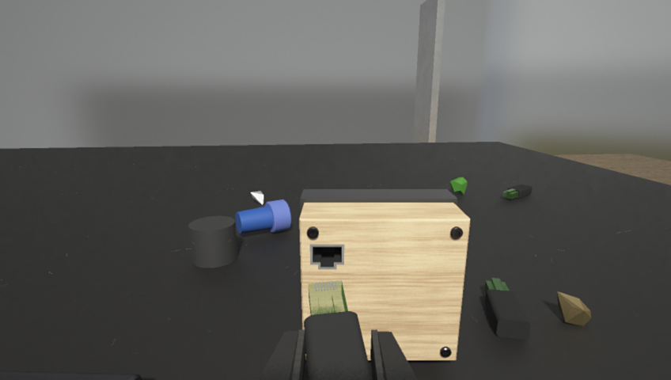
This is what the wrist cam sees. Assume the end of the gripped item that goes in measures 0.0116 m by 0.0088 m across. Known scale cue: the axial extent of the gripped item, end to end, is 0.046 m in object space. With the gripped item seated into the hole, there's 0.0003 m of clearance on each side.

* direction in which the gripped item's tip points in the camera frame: [-0.15, -0.55, 0.82]
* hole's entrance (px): [327, 254]
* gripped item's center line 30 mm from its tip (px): [337, 368]
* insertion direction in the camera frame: [0.00, -0.27, 0.96]
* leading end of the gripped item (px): [324, 287]
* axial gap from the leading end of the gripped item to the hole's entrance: 28 mm
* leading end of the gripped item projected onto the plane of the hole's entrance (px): [327, 254]
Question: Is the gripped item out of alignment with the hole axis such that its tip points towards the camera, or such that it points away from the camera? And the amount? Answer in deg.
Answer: towards, 17.8°
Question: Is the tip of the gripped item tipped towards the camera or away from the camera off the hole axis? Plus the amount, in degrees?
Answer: towards, 17.8°
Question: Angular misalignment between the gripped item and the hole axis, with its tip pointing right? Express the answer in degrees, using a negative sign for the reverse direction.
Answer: -9.7
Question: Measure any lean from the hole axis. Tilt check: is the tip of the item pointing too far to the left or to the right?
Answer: left
